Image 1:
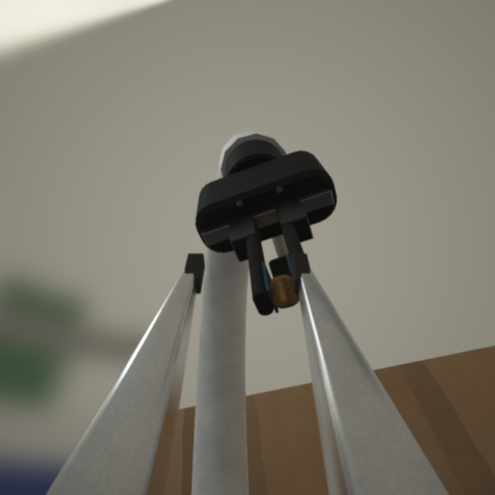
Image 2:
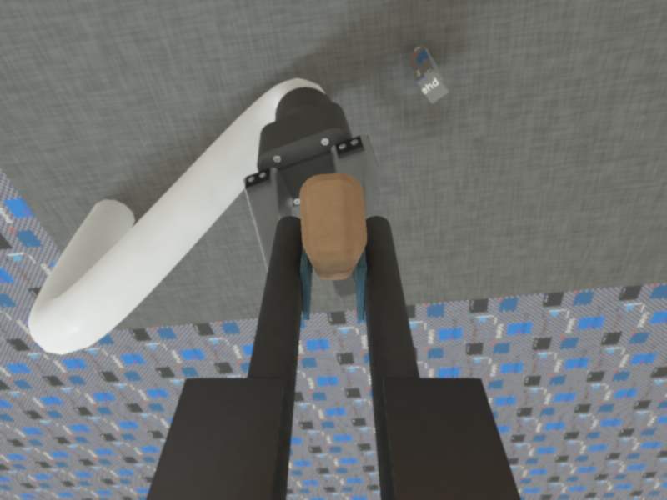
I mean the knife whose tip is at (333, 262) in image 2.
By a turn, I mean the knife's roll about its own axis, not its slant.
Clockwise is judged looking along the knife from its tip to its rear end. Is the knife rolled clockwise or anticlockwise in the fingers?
Clockwise
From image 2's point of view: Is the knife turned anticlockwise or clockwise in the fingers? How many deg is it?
4.1 degrees anticlockwise
